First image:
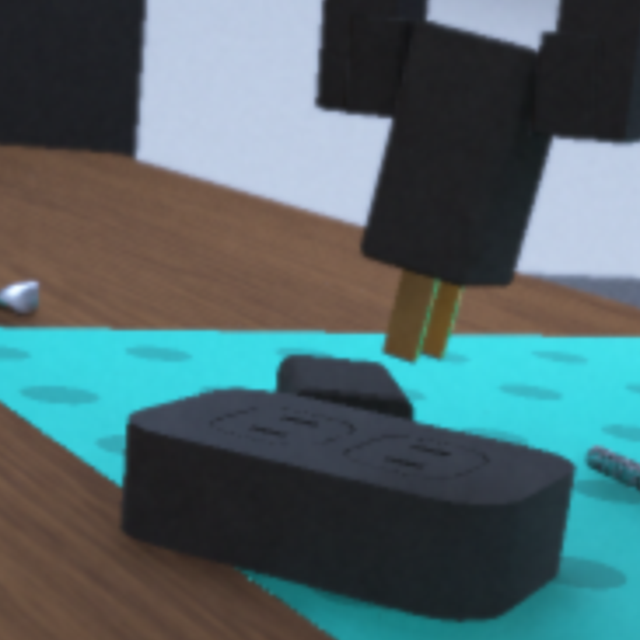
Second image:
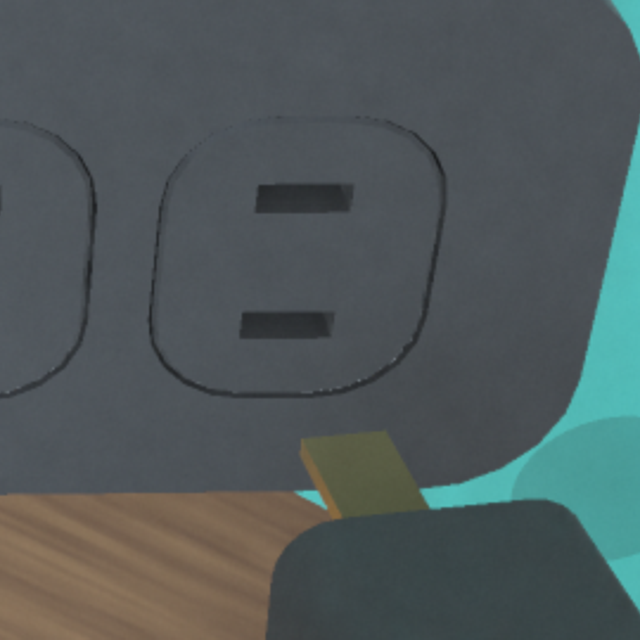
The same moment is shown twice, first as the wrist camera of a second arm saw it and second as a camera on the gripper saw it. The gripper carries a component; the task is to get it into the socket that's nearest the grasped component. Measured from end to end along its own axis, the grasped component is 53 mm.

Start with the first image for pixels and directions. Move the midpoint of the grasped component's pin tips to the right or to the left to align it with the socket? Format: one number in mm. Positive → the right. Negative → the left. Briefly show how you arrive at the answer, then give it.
Leading end at (412, 357), socket at (417, 456)
Gap along the axis ≈ 19.2 mm
Pushed straight in, it lands at (399, 463)
Its miss has a component of 17.4 px to the left
Scale that way ≈ 5.55 px/mm
Offset = 17.4 / 5.55 = 3.1 mm
Answer: 3.1

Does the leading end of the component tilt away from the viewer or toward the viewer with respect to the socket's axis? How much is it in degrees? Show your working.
If it were straight, the component would be seen about 80° from end-on
It's seen about 81° from end-on
Its rear end leans 81 - 80 = 1° away from the viewer, so its leading end points toward the viewer
Answer: 1 degree toward

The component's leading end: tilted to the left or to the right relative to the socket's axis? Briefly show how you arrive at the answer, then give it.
Leading end at (412, 357)
50 mm back along its center line: (491, 63)
If it were straight, that would be at (452, 55)
The difference has a component of 40.5 px to the right
At about 6.1 px/mm, that's 40.5 / 6.1 = 6.6 mm
Its rear end leans asin(6.6 / 50) = 8° that way, so its leading end points to the left
Answer: Left

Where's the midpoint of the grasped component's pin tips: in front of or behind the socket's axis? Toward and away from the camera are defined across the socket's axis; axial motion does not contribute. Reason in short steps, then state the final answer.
The first image: leading end at (412, 357), socket at (417, 456)
The second image: leading end at (333, 508), socket at (295, 263)
Let g be the gap along the axis, d the offset away from the first image's camera, and s the offset to the right in the first image
s ≈ -3.1 mm
In the first image it looks 17.0 mm out along the axis: 0.97 g + 0.23 d = 17.0
In the second image it looks 17.8 mm out along the axis: 0.64 g - 0.77 d - 0.02 s = 17.8
Solving: g = 19.2 mm, d = -7.1 mm
Answer: In front
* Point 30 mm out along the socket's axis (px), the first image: (439, 291)
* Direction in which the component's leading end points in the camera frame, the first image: [-0.25, 0.91, 0.32]
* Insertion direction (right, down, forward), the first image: [-0.12, 0.93, 0.35]
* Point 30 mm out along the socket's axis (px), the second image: (385, 539)
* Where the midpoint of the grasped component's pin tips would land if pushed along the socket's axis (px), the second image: (281, 338)

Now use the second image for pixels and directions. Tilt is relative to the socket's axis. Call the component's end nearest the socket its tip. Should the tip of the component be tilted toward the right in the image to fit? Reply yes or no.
yes

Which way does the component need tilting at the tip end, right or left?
Right
